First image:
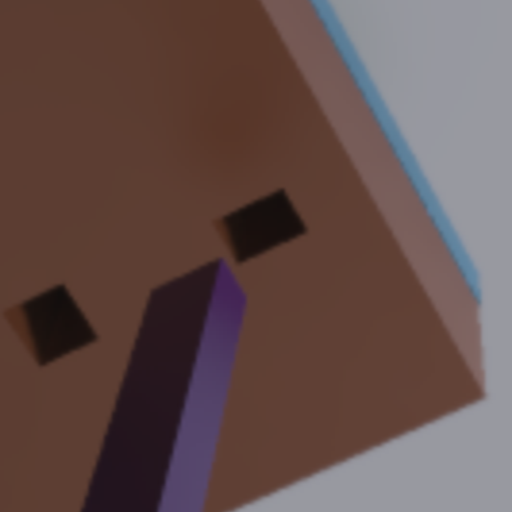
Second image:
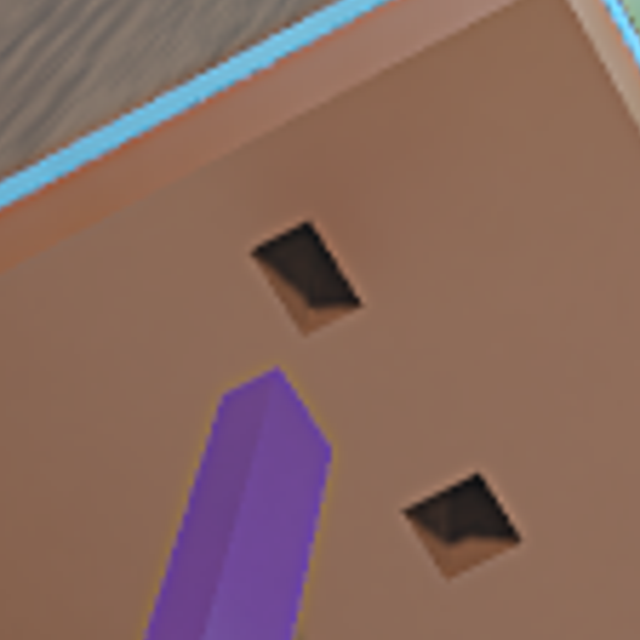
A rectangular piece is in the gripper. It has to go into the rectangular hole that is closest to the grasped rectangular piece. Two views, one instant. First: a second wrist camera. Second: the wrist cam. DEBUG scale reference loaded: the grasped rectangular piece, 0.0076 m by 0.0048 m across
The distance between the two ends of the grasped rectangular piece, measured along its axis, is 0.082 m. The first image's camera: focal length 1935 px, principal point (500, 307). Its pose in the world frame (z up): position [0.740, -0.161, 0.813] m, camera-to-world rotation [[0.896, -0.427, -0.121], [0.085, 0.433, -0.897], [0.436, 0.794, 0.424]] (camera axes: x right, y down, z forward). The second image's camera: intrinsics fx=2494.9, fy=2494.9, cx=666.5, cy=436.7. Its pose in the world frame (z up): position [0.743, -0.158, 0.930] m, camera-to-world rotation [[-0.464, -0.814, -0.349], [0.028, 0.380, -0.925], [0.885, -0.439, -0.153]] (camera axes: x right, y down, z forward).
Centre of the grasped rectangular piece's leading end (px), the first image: (199, 292)
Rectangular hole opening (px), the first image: (260, 226)
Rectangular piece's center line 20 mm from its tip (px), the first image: (173, 391)
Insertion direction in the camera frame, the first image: [-0.05, -0.45, 0.89]
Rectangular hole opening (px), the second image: (306, 278)
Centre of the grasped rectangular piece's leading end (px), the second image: (278, 420)
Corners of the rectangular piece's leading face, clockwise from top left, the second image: (222, 392), (279, 364), (333, 447), (277, 474)
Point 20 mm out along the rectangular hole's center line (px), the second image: (283, 377)
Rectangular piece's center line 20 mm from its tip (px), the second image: (244, 548)
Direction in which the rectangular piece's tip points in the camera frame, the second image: [-0.03, -0.43, 0.90]
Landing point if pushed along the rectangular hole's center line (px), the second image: (298, 332)
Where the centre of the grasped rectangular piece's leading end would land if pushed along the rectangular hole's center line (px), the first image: (214, 218)
